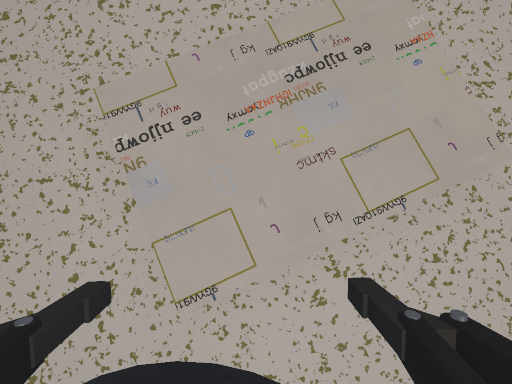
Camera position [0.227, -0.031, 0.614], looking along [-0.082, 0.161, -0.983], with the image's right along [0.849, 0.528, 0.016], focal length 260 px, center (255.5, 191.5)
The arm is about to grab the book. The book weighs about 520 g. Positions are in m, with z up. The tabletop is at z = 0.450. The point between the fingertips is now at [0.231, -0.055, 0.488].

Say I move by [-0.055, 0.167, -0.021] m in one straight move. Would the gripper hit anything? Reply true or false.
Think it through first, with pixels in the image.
Path of the gripper's tip: [230, 289] to [301, 11]
Height above the table: 0.038 m to 0.017 m
After 0.119 m, a finger hits the book at [175, 90].
Answer: true
